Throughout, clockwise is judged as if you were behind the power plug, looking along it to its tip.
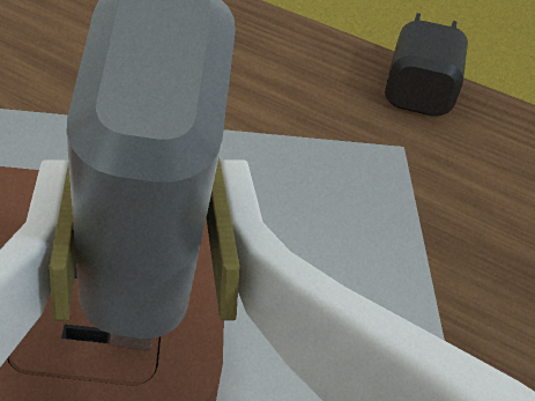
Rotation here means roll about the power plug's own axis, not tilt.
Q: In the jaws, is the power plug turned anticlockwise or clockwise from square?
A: clockwise

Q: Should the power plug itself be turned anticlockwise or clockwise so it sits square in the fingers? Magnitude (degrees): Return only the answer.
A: anticlockwise, 8°

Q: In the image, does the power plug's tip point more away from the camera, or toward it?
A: away
